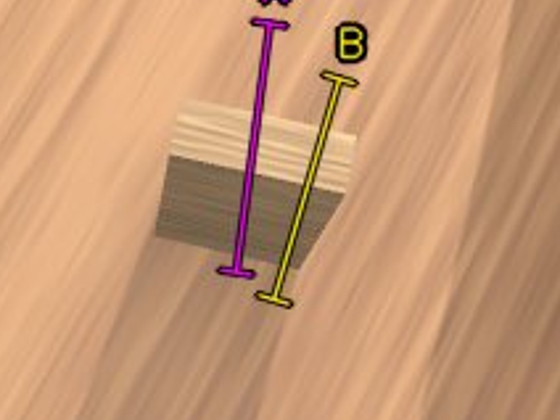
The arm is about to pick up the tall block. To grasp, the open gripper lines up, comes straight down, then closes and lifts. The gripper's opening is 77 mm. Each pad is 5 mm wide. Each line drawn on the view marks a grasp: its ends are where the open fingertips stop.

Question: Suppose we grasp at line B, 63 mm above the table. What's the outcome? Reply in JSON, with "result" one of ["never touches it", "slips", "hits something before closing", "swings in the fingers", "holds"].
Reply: {"result": "holds"}
